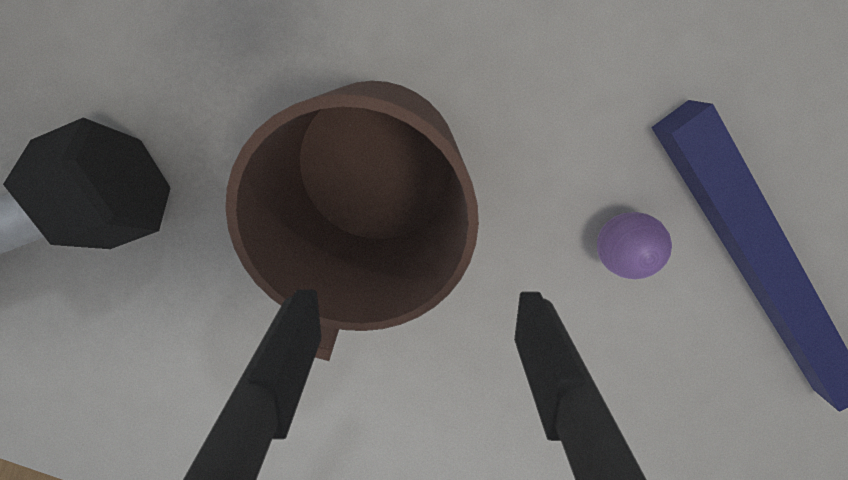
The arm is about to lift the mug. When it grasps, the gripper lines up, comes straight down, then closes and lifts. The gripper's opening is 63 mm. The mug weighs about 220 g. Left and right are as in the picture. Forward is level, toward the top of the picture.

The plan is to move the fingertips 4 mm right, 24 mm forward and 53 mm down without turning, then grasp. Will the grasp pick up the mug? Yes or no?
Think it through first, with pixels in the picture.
Open fingertips: (351, 192) and (503, 194)
Their height above the table: 49 mm
Way in: clear.
The fingers overlap it by 35 mm from their tips.
Width at the pads: 4 mm
Once gripped, the pads press on it about 10° from head-on.
Weight: about 220 g
Center of mass: (366, 198), 43 mm horizontally from the middle of where it's gripped
The pads can hold that.
Answer: Yes

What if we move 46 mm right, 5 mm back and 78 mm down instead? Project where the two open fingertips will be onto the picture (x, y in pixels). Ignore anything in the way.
(448, 234) and (575, 236)

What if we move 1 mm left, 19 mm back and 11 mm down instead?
(328, 342) and (501, 343)

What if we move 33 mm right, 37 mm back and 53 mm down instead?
(422, 318) and (556, 319)

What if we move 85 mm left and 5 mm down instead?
(64, 306) and (256, 308)

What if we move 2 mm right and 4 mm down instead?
(328, 307) and (520, 309)

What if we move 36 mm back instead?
(329, 401) and (507, 402)

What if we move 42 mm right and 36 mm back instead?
(448, 401) and (625, 402)

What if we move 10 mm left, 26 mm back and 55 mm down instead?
(330, 295) and (466, 296)
